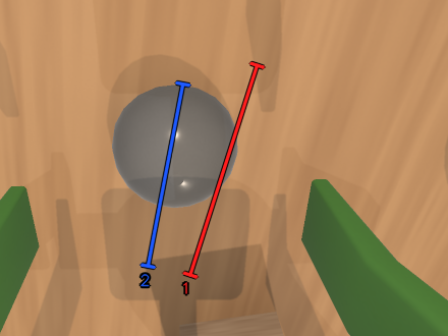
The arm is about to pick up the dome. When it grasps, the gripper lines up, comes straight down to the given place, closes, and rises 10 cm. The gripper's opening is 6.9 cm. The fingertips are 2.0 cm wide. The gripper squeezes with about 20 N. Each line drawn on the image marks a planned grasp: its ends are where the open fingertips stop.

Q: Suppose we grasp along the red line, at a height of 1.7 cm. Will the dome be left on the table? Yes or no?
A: Yes
